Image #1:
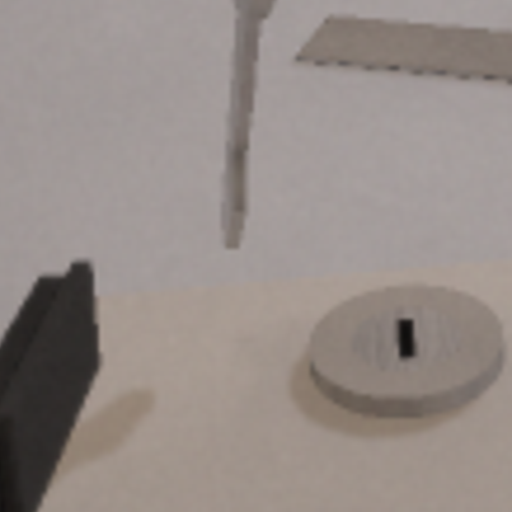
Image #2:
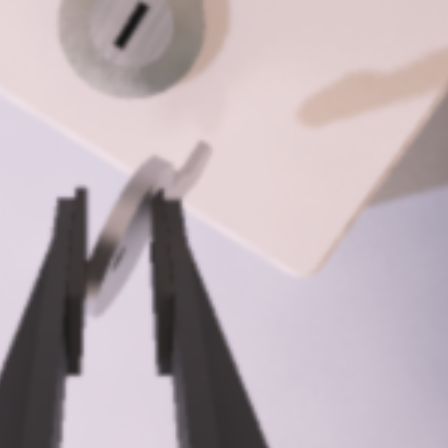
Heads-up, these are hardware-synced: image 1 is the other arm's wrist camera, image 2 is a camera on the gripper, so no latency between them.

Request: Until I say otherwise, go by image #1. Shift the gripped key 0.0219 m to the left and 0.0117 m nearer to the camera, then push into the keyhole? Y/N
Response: No. That move goes the wrong way. Swing the gripped key's tail end 12 deg to the left and 13 deg nearer to the camera, pivoting on its tip. Roll it 10 deg clockwise, as seen from its tail end. Shift the gripped key 0.0219 m to the right and 0.0117 m nearer to the camera. Then slide it straight in.

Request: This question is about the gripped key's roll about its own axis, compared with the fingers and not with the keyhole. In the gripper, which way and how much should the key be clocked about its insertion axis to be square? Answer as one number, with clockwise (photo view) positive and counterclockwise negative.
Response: -20°

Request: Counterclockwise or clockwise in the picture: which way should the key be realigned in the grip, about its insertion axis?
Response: counterclockwise
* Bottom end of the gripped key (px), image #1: [231, 246]
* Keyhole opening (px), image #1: [405, 338]
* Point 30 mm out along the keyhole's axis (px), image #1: [389, 142]
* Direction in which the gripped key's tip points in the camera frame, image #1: [-0.12, 0.93, 0.36]
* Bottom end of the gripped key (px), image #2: [206, 153]
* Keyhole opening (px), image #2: [131, 25]
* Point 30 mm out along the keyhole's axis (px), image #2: [124, 43]
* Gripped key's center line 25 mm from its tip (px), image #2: [164, 197]
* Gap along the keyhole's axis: 0.0103 m
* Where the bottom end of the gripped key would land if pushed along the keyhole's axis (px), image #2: [204, 142]
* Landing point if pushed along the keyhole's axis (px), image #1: [240, 309]

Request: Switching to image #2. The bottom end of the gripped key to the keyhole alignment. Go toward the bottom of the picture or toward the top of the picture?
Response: Up
